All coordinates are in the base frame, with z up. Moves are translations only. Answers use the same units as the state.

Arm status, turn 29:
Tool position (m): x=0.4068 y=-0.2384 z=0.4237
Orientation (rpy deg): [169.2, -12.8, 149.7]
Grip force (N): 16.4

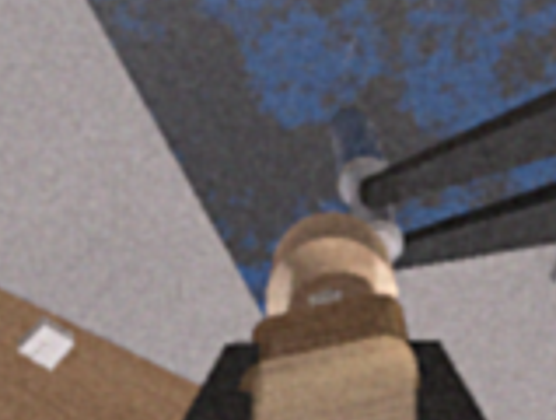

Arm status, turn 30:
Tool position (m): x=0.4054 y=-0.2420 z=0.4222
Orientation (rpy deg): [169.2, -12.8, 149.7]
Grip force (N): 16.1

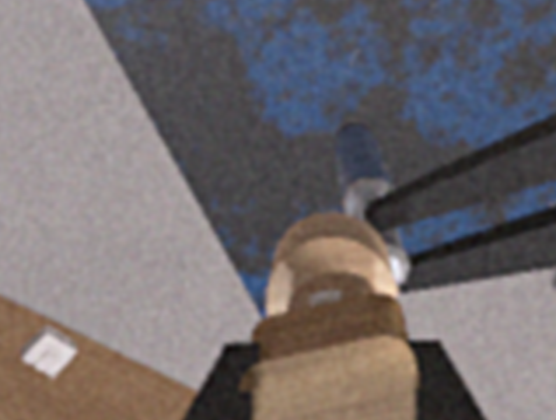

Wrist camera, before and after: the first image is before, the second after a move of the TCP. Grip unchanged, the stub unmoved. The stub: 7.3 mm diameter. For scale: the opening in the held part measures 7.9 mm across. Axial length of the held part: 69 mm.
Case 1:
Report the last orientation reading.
[169.2, -12.8, 149.7]
